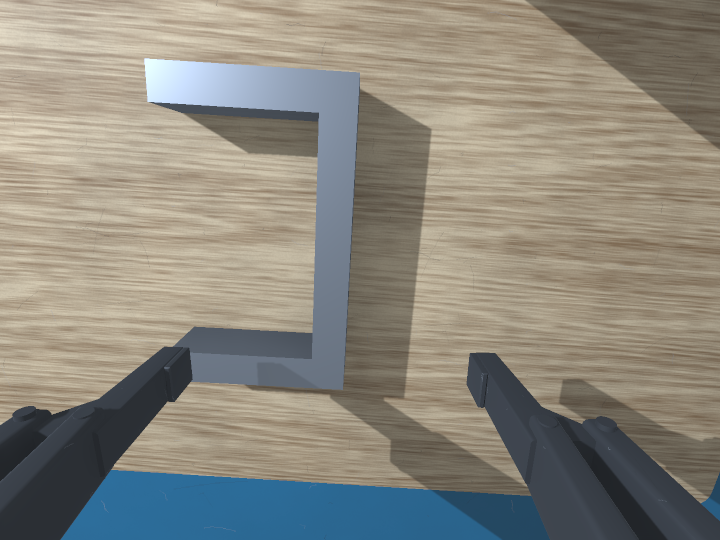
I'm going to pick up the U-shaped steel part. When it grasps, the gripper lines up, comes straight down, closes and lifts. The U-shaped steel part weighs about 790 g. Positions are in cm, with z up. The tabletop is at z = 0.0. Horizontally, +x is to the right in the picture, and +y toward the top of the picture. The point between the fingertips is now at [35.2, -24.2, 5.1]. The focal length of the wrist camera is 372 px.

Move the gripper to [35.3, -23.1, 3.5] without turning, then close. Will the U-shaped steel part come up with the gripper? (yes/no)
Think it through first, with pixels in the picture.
Open fingertips: [210, 318] and [462, 323]
Their height above the table: 3.5 cm
Way in: clear.
Between the pads: nothing. They close 0.8 cm short of it.
Answer: no

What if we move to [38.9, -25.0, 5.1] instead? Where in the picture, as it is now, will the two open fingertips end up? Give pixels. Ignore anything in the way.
[293, 382] and [565, 387]

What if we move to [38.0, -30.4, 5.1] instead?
[276, 498] and [524, 502]
